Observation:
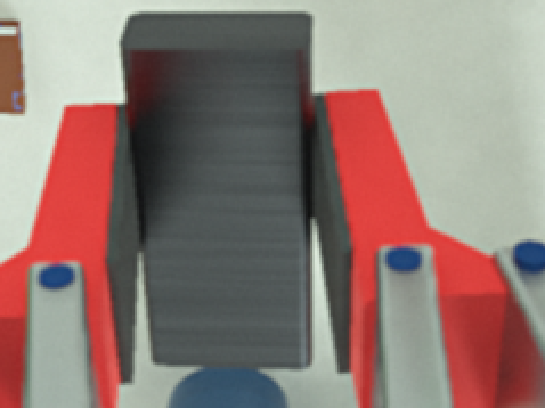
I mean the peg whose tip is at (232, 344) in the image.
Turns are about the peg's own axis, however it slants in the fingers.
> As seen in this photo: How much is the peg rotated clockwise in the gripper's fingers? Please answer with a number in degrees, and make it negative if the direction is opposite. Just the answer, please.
6
